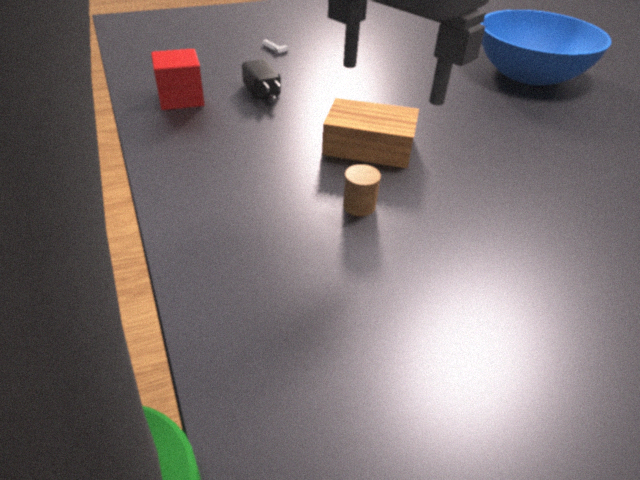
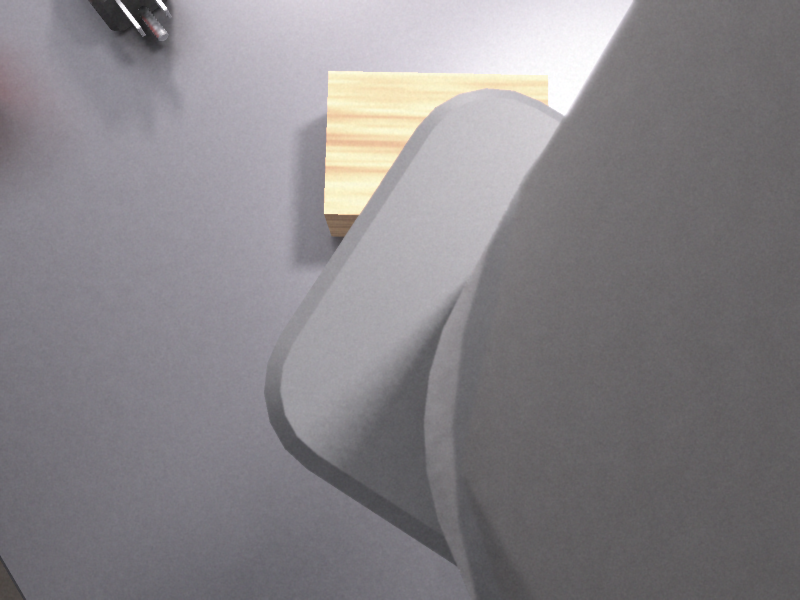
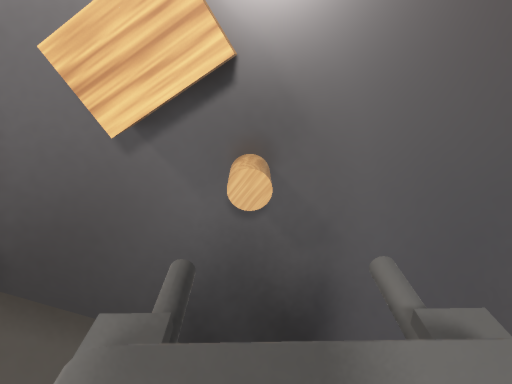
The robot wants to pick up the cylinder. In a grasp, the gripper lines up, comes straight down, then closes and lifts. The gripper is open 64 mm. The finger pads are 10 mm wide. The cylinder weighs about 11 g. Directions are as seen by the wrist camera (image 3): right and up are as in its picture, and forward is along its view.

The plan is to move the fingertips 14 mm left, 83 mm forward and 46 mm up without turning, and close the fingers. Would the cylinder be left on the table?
Yes

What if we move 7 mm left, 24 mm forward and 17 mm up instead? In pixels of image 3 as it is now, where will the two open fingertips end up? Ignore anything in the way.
(189, 218) and (332, 216)

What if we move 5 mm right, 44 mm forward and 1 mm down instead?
(221, 250) and (346, 248)
